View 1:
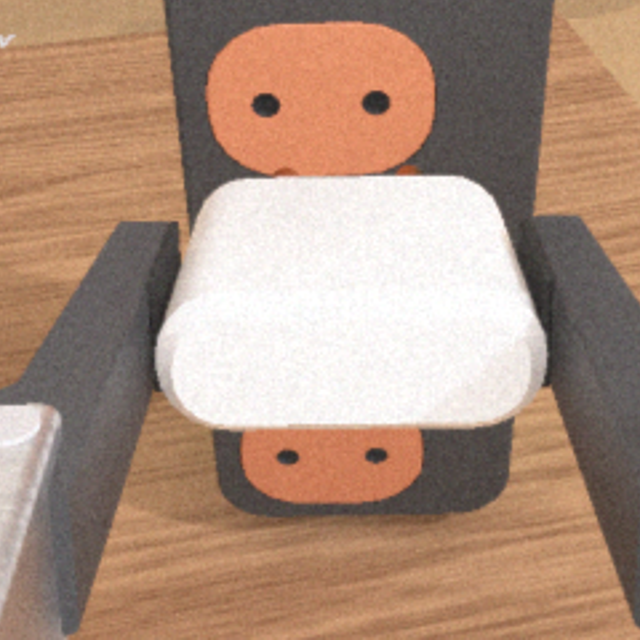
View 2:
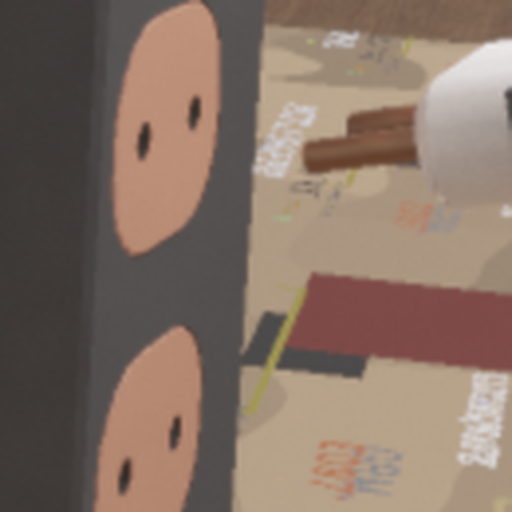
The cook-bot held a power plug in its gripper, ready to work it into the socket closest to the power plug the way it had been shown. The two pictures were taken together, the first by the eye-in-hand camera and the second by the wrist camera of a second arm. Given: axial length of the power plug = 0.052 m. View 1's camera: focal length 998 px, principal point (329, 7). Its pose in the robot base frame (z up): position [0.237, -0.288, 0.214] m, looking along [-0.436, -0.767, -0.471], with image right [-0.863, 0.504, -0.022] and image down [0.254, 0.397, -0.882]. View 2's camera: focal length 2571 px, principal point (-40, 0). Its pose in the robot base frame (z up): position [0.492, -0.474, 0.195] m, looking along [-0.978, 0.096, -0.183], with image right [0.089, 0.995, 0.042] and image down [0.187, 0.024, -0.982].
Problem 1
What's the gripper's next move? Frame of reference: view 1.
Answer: Swing the power plug's tail end 15 deg to the far side, pivoting on its tip. Shift the power plug 4.1 mm left. Then guide it straight in.

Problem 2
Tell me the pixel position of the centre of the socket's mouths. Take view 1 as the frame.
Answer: (321, 104)

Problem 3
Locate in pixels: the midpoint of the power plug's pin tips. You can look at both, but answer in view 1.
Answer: (347, 178)

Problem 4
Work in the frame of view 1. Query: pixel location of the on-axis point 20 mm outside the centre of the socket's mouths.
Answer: (320, 176)

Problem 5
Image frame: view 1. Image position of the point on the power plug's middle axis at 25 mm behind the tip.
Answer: (348, 252)

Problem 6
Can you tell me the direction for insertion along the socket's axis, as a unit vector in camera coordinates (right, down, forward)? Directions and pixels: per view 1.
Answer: [0.00, -0.47, 0.88]

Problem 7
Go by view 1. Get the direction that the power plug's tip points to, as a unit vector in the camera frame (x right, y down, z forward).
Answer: [0.01, -0.22, 0.98]

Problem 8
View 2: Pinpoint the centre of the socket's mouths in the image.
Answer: (169, 126)

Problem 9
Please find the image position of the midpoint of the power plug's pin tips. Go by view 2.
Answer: (329, 143)

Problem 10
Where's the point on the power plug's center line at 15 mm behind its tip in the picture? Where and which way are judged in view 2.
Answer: (440, 128)

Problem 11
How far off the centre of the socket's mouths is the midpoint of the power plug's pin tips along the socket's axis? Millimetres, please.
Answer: 20.4 mm

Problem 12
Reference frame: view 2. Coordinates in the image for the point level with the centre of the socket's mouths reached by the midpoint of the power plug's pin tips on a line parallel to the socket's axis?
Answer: (180, 121)

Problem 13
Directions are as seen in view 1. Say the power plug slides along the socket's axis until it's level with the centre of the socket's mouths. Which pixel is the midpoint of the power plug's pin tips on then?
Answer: (345, 104)

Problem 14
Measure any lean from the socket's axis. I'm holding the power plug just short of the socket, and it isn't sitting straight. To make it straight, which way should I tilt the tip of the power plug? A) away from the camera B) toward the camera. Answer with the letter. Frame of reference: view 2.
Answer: B

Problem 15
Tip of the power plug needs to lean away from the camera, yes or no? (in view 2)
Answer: No

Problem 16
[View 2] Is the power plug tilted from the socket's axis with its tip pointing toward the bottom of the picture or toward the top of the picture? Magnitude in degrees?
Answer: down, 15 deg

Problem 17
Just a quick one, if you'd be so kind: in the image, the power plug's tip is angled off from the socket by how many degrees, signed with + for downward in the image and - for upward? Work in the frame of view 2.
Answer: +15°
